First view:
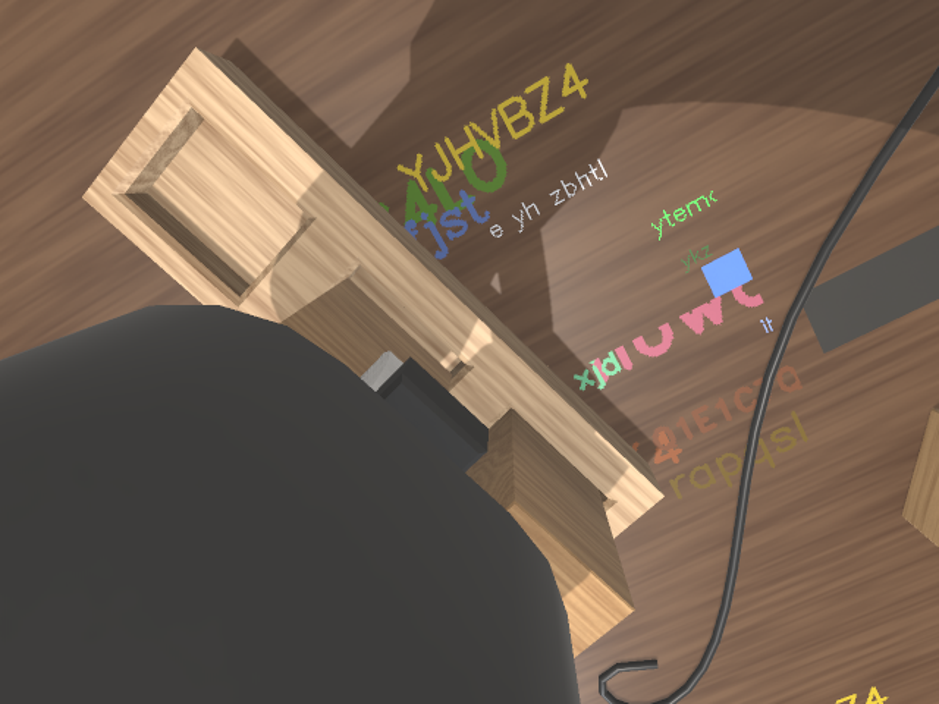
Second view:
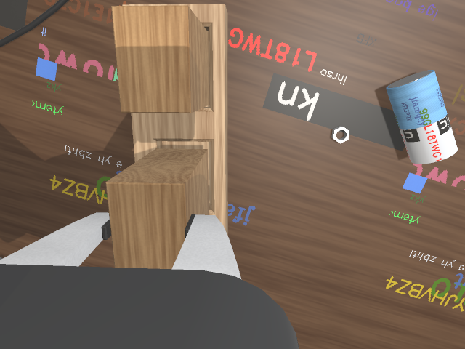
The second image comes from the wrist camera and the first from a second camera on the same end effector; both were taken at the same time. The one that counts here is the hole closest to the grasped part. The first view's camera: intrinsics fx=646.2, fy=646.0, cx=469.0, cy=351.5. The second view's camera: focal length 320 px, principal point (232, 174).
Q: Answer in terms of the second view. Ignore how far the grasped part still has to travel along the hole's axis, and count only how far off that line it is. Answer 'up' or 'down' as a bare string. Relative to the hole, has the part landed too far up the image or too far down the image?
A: down
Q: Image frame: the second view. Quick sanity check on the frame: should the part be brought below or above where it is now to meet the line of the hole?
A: Above
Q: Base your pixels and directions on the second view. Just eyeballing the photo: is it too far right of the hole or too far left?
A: It's too far right.
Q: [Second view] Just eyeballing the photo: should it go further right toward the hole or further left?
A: It should go further left.
